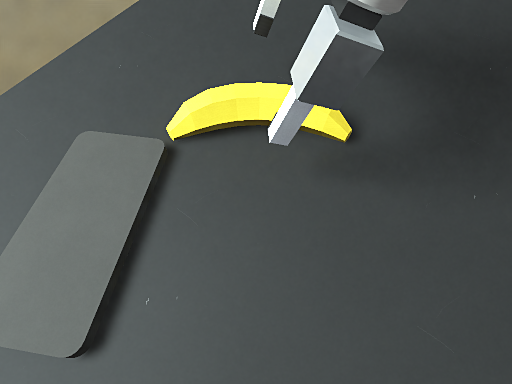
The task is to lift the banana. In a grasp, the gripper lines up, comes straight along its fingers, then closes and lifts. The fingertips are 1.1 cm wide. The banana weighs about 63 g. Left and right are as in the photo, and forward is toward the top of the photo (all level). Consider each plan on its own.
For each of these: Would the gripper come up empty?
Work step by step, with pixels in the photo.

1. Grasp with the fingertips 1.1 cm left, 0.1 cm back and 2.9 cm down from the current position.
Open fingertips: [247, 69] and [257, 162]
Their height above the table: 0.9 cm
Way in: clear.
The fingers overlap it by 2.2 cm from their tips.
Width at the pads: 3.1 cm
Once gripped, the pads press on it about 5° from head-on.
Weight: about 63 g
Center of mass: [259, 110]
The pads can hold that.
Answer: No

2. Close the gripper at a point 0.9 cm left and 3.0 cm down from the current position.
Open fingertips: [248, 69] and [259, 161]
Their height above the table: 0.8 cm
Way in: clear.
The fingers overlap it by 2.2 cm from their tips.
Width at the pads: 3.1 cm
Once gripped, the pads press on it about 5° from head-on.
Weight: about 63 g
Center of mass: [259, 110]
The pads can hold that.
Answer: No

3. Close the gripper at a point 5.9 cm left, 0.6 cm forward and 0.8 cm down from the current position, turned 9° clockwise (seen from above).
Open fingertips: [167, 132] and [197, 40]
Their height above the table: 3.0 cm
Way in: clear.
Between the pads: nothing. They close 0.7 cm short of it.
Answer: Yes

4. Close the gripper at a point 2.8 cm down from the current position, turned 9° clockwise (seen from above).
Open fingertips: [262, 160] and [268, 67]
Their height above the table: 1.0 cm
Way in: clear.
The fingers overlap it by 2.0 cm from their tips.
Width at the pads: 3.1 cm
Once gripped, the pads press on it head-on.
Weight: about 63 g
Center of mass: [259, 110]
The pads can hold that.
Answer: No

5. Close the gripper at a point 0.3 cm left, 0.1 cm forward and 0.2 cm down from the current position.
Open fingertips: [256, 37] and [270, 131]
Their height above the table: 3.6 cm
Way in: clear.
Between the pads: nothing. They close 0.8 cm short of it.
Answer: Yes
